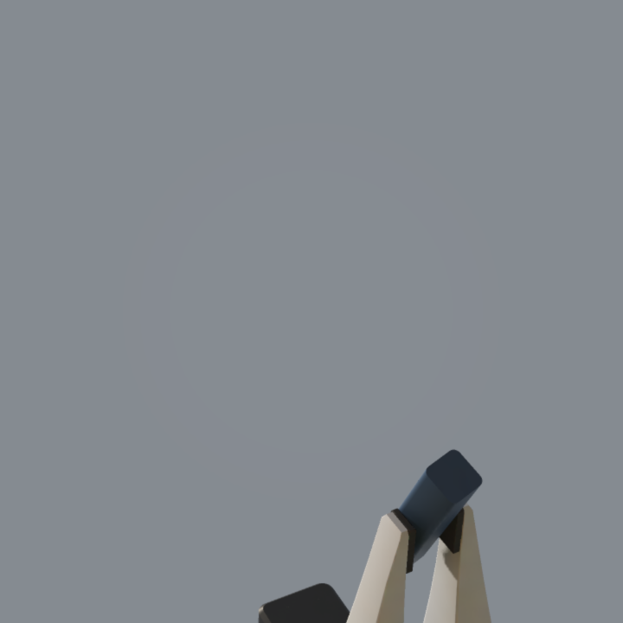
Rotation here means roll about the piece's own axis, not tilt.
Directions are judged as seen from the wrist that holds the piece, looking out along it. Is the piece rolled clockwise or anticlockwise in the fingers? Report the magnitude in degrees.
Clockwise, 14 degrees
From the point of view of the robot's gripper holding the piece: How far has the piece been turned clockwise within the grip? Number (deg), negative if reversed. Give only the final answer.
14
